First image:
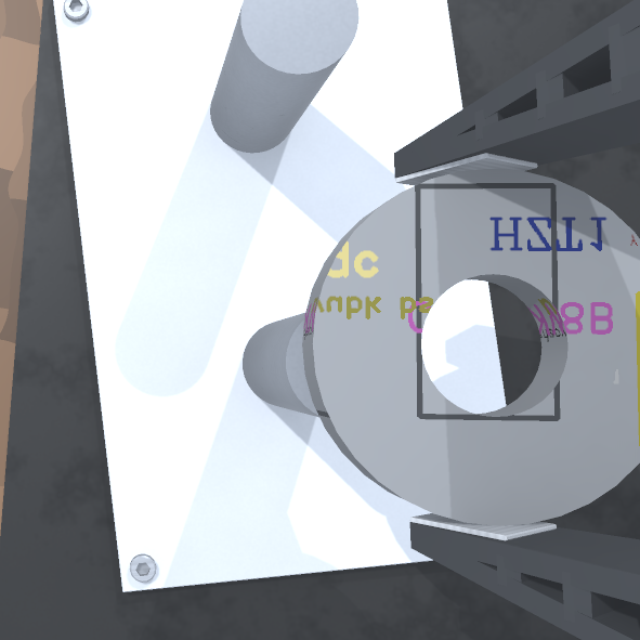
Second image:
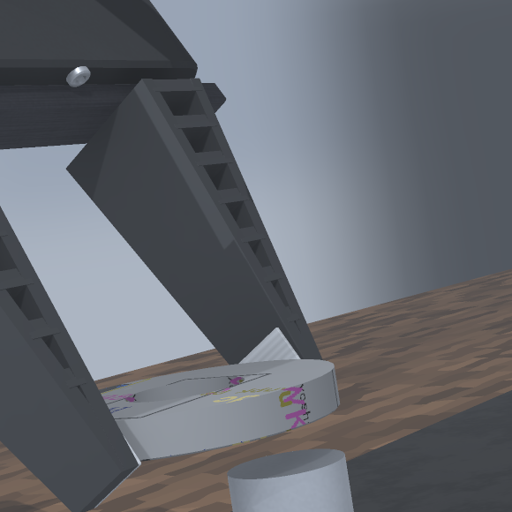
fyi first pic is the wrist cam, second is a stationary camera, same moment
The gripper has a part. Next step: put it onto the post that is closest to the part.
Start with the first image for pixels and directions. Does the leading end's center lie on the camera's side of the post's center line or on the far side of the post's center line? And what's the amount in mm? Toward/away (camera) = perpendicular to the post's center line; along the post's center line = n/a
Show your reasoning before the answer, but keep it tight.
The first image: leading end at [472, 346], post at [346, 362]
The second image: leading end at [190, 427], post at [286, 463]
Let g be the gap along the axis, d the offset away from the first image's camera, and s the offset downward in the first image
s ≈ -1.8 mm
In the first image it looks 19.4 mm out along the axis: 0.29 g + 0.96 d + 0.02 s = 19.4
In the second image it looks 9.1 mm out along the axis: 0.98 g + 0.11 d + 0.16 s = 9.1
Solving: g = 7.6 mm, d = 18.0 mm
=> Far side, 18.0 mm
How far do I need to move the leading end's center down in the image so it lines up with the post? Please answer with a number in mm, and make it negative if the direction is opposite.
+1.8
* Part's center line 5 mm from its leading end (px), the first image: [487, 345]
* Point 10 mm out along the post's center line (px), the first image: [365, 362]
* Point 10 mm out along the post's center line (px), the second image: [277, 406]
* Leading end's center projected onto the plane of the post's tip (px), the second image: [197, 469]
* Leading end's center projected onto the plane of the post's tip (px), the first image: [451, 347]
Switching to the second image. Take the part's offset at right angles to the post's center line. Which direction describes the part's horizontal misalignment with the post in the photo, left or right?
Left
